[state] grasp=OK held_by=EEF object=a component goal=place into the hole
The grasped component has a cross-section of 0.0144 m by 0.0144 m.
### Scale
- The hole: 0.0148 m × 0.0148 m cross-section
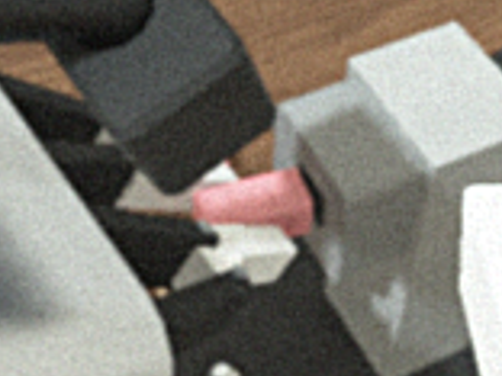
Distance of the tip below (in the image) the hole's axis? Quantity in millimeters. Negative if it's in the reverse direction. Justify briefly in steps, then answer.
Tip at (302, 200), hole at (311, 197)
Gap along the axis ≈ 2.8 mm
Pushed straight in, it lands at (311, 196)
Its miss has a component of 0.2 px up in the image
Scale that way ≈ 3.63 px/mm
Offset = 0.2 / 3.63 = 0.1 mm
Final answer: -0.1
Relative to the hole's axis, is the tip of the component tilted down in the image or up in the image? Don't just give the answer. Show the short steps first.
Tip at (302, 200)
20 mm back along its center line: (232, 218)
If it were straight, that would be at (236, 226)
The difference has a component of 9.0 px up in the image
At about 3.73 px/mm, that's 9.0 / 3.73 = 2.4 mm
Its back end leans asin(2.4 / 20) = 7° that way, so its tip points down in the image
Final answer: Down
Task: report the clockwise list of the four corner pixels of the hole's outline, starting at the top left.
(299, 161), (325, 199), (322, 232), (297, 195)
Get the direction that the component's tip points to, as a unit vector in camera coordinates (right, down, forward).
[0.93, -0.25, 0.27]
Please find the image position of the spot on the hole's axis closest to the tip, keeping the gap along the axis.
(302, 200)
